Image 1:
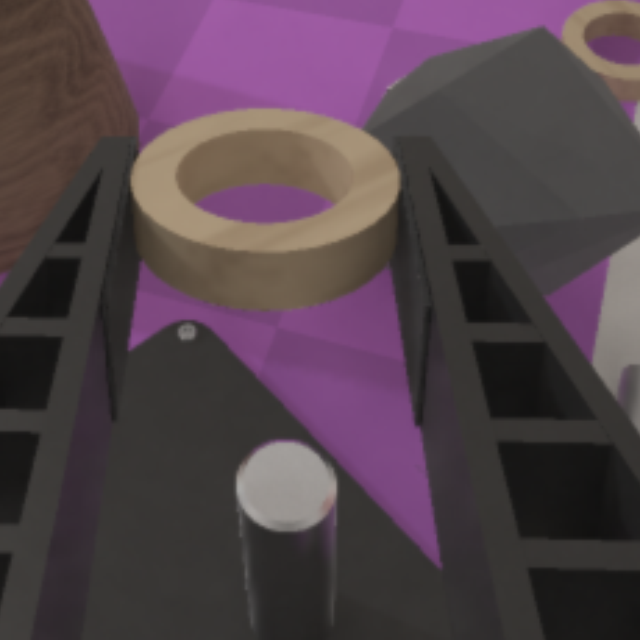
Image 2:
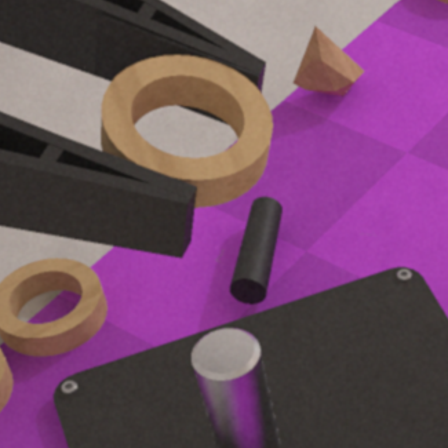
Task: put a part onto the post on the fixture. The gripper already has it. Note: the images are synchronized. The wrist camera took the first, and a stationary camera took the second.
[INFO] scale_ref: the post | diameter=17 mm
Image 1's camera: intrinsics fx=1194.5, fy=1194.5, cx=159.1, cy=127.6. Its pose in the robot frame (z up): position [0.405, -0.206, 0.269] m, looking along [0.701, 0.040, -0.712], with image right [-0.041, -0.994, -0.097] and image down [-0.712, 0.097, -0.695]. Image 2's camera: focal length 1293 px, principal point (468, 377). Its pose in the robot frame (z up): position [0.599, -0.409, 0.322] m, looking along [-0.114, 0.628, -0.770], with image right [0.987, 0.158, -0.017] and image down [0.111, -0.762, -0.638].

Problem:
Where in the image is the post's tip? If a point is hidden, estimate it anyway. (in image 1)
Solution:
(285, 480)

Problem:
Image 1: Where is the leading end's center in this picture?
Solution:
(264, 230)

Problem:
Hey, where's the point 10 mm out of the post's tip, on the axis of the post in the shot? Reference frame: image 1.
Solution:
(284, 450)

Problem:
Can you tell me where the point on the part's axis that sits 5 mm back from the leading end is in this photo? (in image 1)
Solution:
(264, 198)

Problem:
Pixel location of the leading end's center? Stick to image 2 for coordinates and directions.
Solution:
(185, 145)

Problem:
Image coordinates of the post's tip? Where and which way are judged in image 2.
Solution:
(224, 350)

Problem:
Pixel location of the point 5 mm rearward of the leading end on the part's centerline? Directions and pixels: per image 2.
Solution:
(187, 128)

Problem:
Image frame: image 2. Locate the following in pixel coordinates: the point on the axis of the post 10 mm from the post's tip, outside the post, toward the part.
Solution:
(218, 323)

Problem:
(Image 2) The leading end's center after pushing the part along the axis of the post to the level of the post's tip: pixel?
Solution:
(233, 347)

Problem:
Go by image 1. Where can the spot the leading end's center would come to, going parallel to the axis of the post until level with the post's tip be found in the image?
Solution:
(277, 470)

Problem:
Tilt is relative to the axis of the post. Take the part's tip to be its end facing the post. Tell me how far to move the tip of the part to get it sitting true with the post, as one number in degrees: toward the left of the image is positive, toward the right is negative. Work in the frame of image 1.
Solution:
-2.3°

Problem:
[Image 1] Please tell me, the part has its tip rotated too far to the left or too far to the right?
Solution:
Too far to the left.

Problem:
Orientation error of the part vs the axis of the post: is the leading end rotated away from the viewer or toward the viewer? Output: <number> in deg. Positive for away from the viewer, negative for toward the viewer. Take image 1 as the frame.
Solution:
-15.9

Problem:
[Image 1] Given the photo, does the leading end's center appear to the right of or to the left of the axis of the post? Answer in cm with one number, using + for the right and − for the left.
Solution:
-0.14

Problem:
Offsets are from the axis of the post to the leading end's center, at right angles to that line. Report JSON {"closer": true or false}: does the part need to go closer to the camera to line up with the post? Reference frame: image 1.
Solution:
{"closer": true}

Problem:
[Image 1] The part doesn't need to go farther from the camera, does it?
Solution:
No, it doesn't.

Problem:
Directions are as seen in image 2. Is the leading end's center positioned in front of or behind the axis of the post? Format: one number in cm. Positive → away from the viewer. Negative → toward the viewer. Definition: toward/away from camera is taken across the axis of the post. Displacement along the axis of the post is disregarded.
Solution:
0.03
